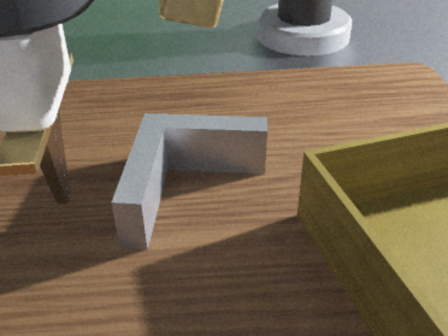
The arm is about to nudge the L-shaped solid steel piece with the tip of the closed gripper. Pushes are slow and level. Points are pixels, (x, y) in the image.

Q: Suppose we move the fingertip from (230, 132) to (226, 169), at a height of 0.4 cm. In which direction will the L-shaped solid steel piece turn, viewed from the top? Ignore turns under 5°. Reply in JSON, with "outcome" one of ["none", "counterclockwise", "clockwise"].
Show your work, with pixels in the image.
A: In the image, it goes mostly down.
The center of mass is at (177, 161). Projected to the push's height, it's at (178, 177).
The push's line passes right of the center of mass.
Pushing down, right of the center of mass, turns it clockwise.
Answer: {"outcome": "clockwise"}
